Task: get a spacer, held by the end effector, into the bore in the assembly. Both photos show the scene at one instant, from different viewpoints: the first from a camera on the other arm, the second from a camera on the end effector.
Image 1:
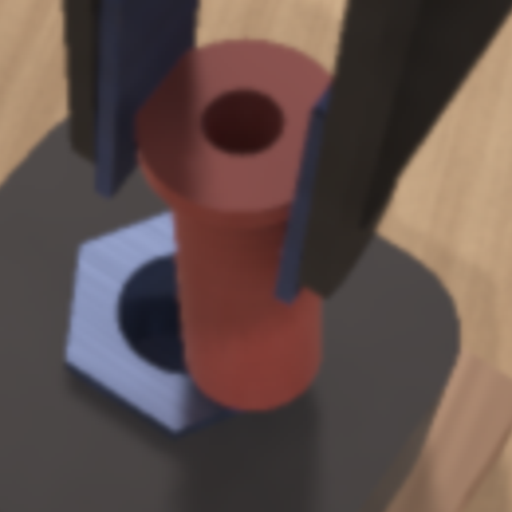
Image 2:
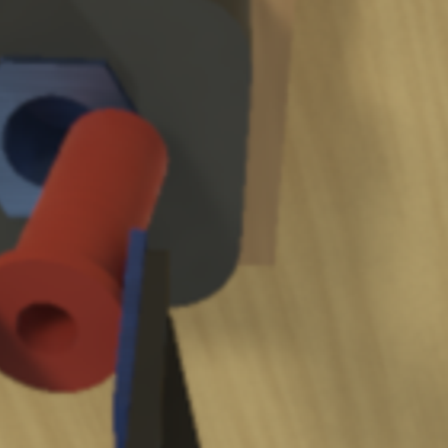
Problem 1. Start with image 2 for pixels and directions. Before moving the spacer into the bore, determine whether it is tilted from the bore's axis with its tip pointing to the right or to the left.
Right

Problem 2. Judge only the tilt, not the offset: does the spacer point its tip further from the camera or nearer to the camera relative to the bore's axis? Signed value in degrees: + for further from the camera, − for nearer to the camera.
-3

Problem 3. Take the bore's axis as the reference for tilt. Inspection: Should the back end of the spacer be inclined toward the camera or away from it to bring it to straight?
The back end should be inclined 3° toward the camera.

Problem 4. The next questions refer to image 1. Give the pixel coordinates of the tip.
(253, 349)

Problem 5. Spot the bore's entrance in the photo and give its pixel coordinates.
(185, 312)

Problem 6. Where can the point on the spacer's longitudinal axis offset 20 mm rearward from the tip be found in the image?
(246, 208)

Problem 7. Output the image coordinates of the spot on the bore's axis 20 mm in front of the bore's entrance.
(206, 181)

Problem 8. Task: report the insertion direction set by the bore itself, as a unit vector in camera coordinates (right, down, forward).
[-0.12, 0.58, 0.81]

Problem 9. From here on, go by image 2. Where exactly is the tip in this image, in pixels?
(116, 155)

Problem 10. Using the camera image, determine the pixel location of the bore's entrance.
(54, 143)

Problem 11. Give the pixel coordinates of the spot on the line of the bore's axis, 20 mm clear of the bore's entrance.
(32, 243)

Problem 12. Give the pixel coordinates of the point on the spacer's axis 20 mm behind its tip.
(73, 261)

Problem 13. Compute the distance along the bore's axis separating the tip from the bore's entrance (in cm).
0.15

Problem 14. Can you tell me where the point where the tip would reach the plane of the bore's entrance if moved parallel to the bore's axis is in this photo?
(117, 148)

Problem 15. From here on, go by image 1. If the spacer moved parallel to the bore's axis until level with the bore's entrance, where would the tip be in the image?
(251, 358)
